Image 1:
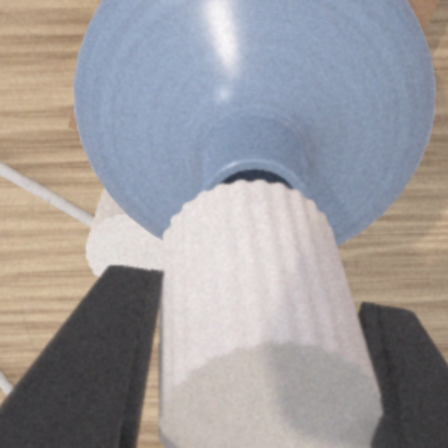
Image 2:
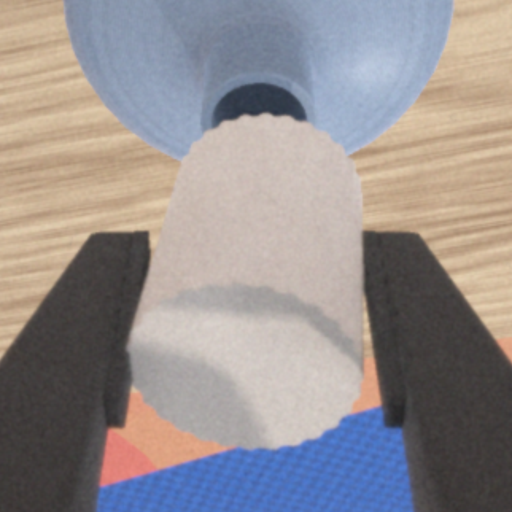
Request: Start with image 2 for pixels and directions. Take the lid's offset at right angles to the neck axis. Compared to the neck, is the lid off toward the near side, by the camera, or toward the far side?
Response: Toward the far side, 1.1 mm.

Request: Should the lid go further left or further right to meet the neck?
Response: left

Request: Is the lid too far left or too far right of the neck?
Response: right

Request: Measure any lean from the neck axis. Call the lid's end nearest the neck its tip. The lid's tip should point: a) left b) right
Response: a

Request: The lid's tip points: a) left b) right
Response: b
